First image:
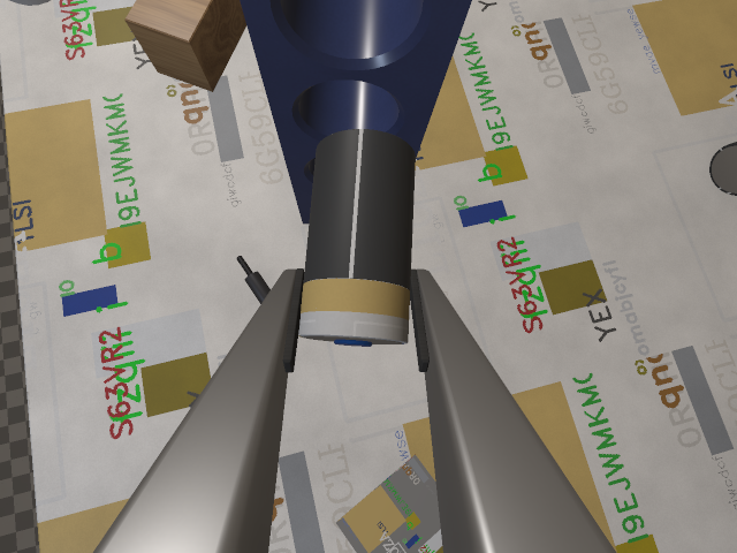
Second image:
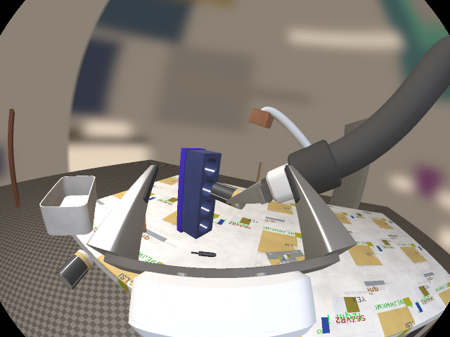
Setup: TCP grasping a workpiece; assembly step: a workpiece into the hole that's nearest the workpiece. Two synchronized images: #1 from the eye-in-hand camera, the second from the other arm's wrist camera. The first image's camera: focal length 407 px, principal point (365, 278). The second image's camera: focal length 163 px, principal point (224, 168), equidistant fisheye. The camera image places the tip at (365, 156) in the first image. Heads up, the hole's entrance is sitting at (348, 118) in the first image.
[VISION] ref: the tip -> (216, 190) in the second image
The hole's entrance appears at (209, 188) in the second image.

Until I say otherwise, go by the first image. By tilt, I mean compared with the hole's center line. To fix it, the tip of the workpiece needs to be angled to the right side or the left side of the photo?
It needs to be angled to the left side.
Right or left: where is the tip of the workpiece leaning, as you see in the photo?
right
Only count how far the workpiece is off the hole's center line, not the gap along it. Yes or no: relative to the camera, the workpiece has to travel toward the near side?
Yes
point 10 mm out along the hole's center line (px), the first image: (347, 145)
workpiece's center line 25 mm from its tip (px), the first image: (360, 227)
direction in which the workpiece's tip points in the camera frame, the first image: [0.06, -0.98, 0.20]
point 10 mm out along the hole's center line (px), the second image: (213, 189)
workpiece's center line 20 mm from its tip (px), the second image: (224, 193)
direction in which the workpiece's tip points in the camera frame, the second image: [-0.80, -0.22, 0.56]
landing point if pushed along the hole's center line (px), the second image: (210, 188)
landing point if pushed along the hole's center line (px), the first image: (366, 122)
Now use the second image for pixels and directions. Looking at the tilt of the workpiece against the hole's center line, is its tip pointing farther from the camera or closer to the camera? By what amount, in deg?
2° farther
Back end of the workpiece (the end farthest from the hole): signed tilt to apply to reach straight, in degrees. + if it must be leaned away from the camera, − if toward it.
2°
